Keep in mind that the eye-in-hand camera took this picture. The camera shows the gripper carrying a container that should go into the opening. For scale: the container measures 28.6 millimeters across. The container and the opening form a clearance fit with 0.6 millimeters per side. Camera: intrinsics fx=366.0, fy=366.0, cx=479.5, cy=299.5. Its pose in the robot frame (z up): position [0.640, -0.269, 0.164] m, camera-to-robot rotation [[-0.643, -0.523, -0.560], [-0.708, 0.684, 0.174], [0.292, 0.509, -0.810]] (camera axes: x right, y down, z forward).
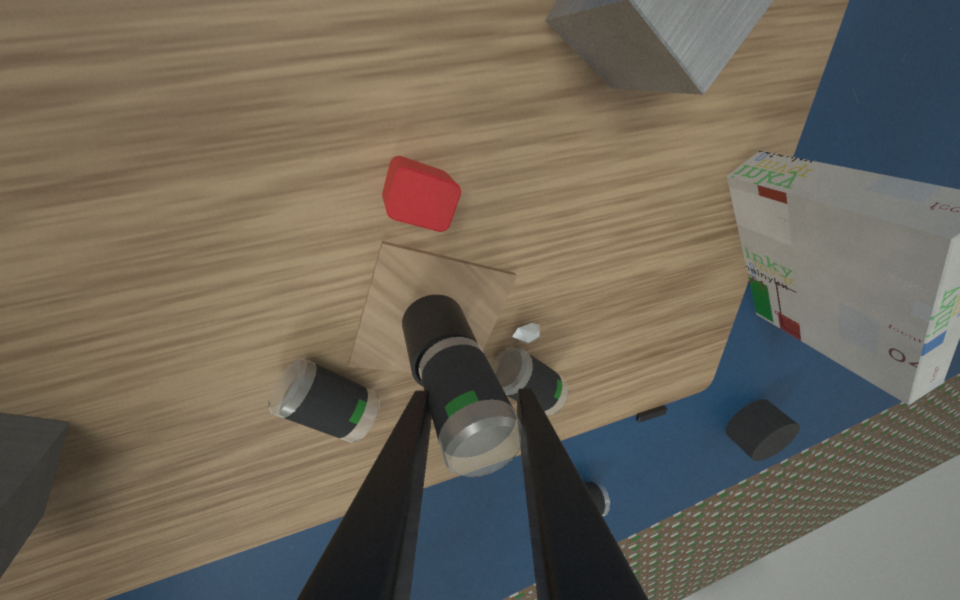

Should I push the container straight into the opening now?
Not yet. Shift the container 2 mm to the left and 6 mm further from the camera. Then guide it straight in.
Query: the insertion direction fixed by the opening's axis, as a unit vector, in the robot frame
[0.00, 0.00, -1.00]
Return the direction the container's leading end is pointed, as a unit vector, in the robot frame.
[0.02, 0.02, -1.00]
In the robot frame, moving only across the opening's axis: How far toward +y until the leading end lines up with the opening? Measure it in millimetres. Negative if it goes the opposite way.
5
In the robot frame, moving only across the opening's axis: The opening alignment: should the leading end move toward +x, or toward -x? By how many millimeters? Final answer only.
5 mm -x
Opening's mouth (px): (447, 363)
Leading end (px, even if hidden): (451, 361)
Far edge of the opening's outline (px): (455, 385)
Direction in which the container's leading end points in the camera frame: [-0.32, -0.50, 0.80]
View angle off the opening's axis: 42.9°
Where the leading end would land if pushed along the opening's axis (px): (447, 352)
